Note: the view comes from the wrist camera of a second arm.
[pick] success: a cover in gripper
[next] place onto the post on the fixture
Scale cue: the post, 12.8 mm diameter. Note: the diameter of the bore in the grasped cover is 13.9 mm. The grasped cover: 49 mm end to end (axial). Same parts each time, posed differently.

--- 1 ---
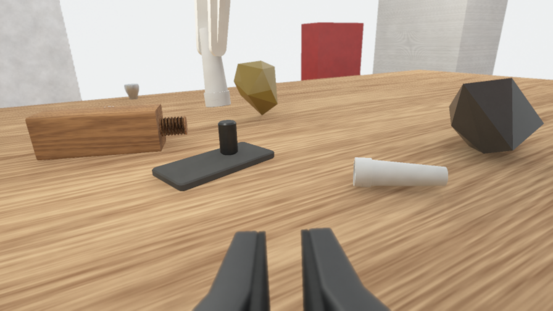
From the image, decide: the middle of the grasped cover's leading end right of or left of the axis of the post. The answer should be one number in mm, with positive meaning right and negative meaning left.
-4.9
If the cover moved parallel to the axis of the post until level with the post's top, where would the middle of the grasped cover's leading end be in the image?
(219, 122)

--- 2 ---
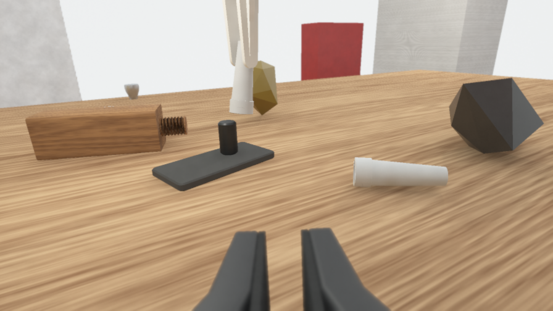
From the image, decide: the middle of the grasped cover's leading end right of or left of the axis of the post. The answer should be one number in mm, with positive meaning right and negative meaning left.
10.3
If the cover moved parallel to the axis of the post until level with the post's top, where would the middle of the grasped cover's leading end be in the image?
(241, 118)
